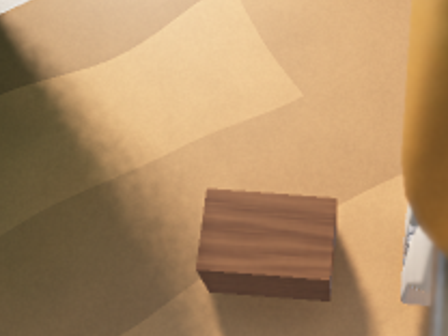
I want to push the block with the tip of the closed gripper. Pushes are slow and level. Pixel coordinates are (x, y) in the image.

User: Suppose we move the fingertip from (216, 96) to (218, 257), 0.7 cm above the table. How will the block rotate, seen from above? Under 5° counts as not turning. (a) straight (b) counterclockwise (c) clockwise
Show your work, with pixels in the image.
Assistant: In the image, it goes mostly down.
The center of mass is at (270, 246).
The push's line passes left of the center of mass.
Pushing down, left of the center of mass, turns it counterclockwise.
Answer: b
